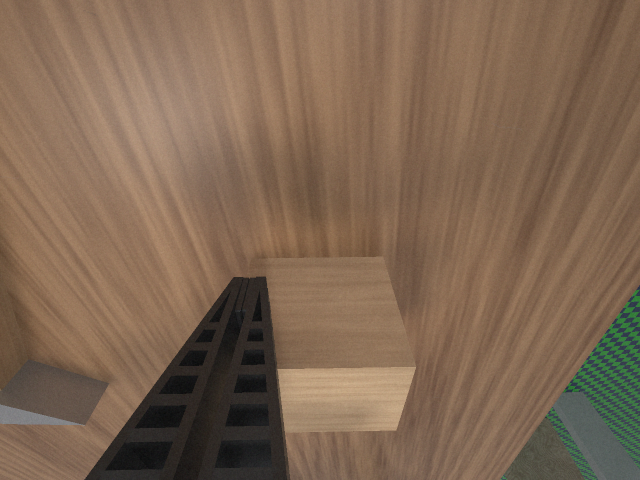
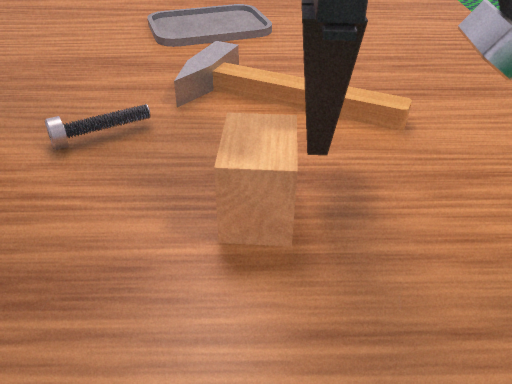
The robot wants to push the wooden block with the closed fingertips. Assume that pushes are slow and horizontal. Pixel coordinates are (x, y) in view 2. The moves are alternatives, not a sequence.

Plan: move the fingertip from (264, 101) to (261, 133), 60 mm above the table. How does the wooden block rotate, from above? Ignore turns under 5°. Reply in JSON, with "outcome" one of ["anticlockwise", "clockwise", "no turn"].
{"outcome": "no turn"}

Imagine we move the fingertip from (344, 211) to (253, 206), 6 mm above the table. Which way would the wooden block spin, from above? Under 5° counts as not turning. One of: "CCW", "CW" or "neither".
neither

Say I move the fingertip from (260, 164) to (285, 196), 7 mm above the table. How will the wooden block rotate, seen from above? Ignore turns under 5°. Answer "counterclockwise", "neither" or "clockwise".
clockwise

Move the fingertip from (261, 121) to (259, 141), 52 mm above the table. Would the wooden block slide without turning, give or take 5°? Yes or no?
Yes

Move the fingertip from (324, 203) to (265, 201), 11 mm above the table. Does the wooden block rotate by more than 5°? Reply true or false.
false

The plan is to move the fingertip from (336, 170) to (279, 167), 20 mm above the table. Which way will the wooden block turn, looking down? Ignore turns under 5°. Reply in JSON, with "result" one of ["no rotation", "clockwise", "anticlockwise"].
{"result": "anticlockwise"}
